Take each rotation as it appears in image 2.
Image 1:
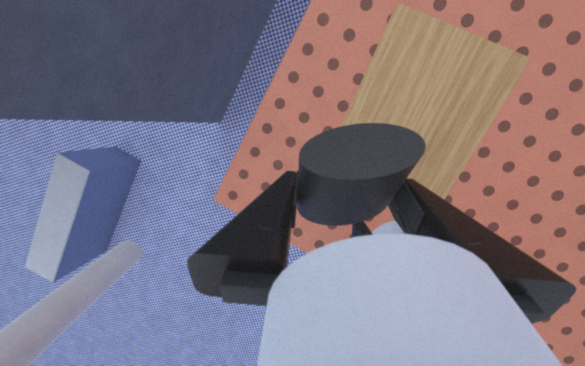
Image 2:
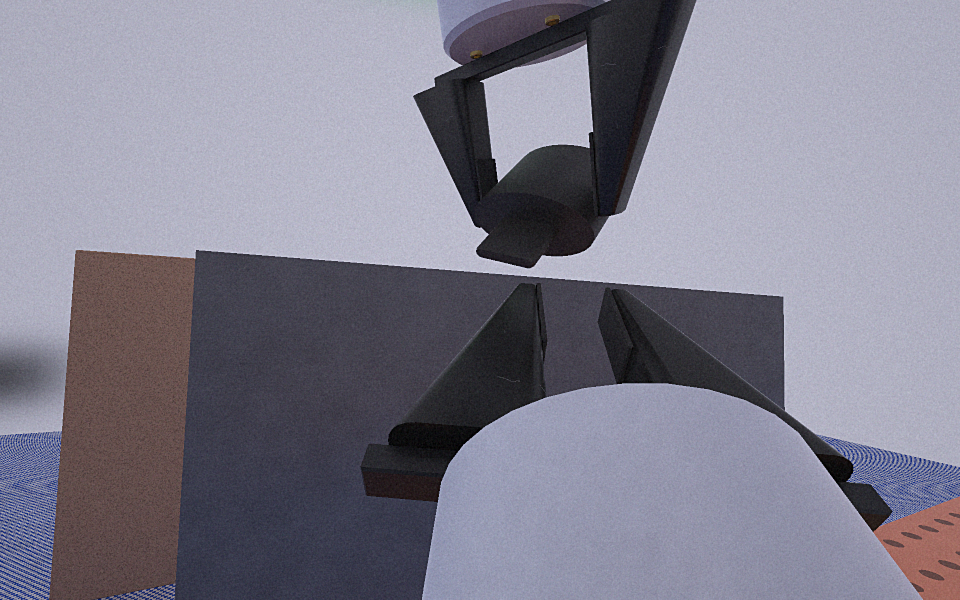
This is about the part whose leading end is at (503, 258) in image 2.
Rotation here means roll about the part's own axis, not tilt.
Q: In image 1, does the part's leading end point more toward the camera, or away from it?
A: Away
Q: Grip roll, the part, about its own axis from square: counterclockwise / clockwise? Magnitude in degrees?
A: Clockwise, 16°
